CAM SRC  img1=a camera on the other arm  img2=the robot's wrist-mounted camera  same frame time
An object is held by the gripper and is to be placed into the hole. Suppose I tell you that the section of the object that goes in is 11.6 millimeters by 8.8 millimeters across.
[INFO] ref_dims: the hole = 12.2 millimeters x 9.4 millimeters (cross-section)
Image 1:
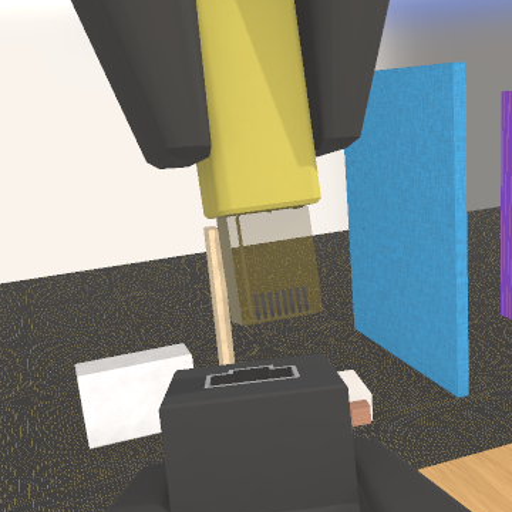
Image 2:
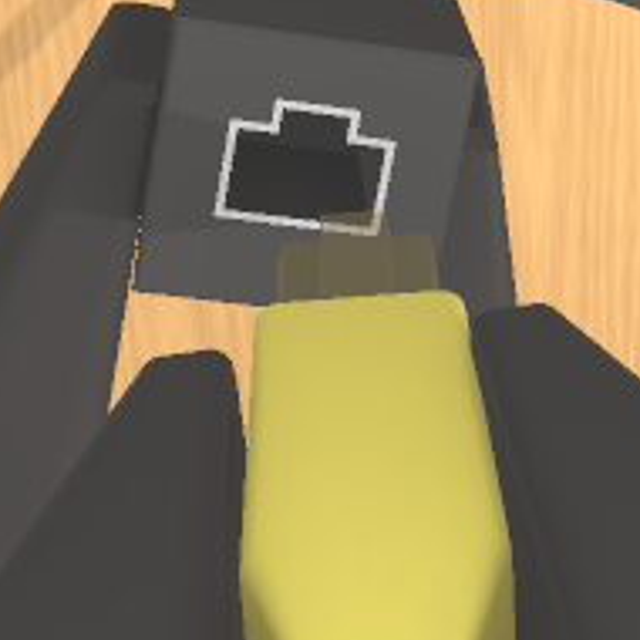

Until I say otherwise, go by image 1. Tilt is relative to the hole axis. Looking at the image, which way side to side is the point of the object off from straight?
Right
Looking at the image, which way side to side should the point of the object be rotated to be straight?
Left
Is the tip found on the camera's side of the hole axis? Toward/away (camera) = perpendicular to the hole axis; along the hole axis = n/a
yes
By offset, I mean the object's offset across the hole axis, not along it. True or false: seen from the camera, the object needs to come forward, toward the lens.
False
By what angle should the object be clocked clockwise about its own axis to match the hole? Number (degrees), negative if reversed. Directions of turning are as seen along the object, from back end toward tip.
14
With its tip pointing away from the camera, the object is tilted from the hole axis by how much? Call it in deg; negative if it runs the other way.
0
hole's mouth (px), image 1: (251, 376)
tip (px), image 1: (276, 317)
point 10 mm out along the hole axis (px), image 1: (244, 309)
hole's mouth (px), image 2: (305, 178)
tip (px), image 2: (357, 276)
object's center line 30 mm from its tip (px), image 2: (372, 508)
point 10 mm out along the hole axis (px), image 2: (310, 233)
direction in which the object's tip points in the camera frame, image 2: [-0.07, -0.25, 0.97]
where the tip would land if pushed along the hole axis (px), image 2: (350, 226)
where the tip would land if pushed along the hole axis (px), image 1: (283, 378)
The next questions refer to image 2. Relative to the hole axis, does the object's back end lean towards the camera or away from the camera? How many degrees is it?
towards, 1 deg
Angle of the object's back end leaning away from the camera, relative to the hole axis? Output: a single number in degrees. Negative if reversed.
-1
